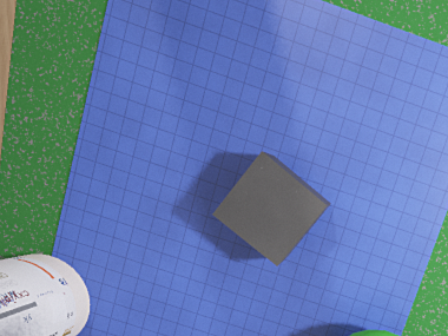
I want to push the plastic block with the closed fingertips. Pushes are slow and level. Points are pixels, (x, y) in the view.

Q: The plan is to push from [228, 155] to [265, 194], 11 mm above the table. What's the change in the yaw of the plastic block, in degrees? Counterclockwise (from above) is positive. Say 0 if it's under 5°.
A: 0
